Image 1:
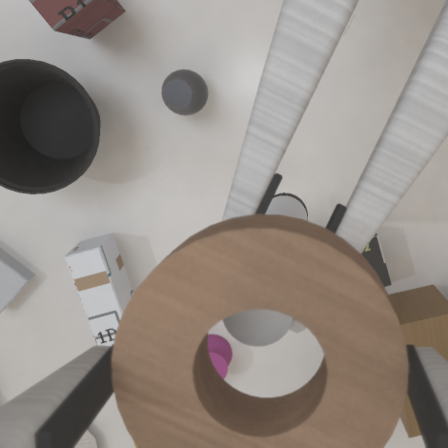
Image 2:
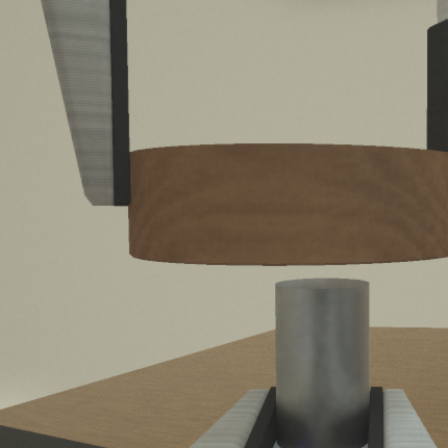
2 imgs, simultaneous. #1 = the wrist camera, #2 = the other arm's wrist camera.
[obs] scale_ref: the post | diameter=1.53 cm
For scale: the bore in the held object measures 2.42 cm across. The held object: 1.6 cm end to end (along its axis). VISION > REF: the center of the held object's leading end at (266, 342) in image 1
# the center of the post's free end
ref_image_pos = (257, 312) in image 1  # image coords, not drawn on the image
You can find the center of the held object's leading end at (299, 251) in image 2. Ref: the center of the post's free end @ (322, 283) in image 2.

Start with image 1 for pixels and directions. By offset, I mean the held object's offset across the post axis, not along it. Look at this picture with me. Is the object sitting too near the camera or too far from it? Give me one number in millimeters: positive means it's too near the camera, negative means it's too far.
-4.0 mm
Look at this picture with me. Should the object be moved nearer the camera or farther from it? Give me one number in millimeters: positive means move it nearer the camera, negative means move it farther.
+4.0 mm
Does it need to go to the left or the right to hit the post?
left
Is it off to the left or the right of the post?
right
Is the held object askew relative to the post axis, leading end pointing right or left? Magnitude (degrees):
0°
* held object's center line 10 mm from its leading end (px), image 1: (262, 361)
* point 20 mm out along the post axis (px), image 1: (247, 348)
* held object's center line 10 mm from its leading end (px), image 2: (299, 191)
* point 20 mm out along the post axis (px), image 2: (321, 160)
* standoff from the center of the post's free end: 4.9 mm
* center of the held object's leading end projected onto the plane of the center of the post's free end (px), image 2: (299, 280)
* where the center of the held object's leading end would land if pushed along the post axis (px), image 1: (268, 333)
